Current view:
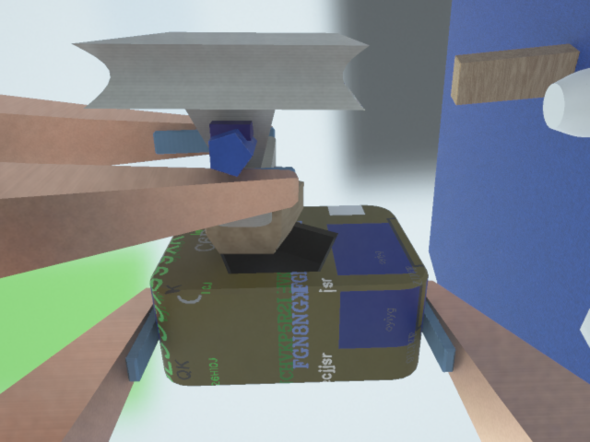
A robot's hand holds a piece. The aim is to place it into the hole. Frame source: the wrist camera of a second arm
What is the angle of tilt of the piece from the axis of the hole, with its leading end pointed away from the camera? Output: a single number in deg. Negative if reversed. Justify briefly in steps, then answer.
If it were straight, the piece would be seen about 64° from end-on
It's seen about 63° from end-on
Its back end leans 64 - 63 = 1° towards the camera, so its leading end points away from the camera
So: +1
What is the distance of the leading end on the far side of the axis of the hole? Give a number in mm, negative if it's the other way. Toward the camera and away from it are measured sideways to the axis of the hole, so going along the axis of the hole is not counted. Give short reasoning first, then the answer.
Leading end at [250, 236], hole at [275, 244]
Gap along the axis ≈ 1.8 mm
Pushed straight in, it lands at [250, 242]
Its miss has a component of 2.5 px away from the camera
Scale that way ≈ 1.74 px/mm
Offset = 2.5 / 1.74 = 1.4 mm
So: +1.4
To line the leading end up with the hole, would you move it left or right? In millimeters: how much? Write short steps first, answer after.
Leading end at [250, 236], hole at [275, 244]
Gap along the axis ≈ 1.8 mm
Pushed straight in, it lands at [250, 242]
Its miss has a component of 25.0 px left
Scale that way ≈ 3.86 px/mm
Offset = 25.0 / 3.86 = 6.5 mm
So: 6.5 mm right
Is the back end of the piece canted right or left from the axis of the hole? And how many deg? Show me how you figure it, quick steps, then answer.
Leading end at [250, 236]
30 mm back along its center line: [245, 121]
If it were straight, that would be at [242, 120]
The difference has a component of 2.3 px right
At about 4.33 px/mm, that's 2.3 / 4.33 = 0.5 mm
Its back end leans asin(0.5 / 30) = 1° that way, so its leading end points left
So: 1° right
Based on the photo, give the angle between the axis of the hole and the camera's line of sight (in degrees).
63
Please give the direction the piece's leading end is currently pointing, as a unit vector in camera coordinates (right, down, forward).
[-0.01, 0.91, 0.41]
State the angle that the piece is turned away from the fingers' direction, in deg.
90
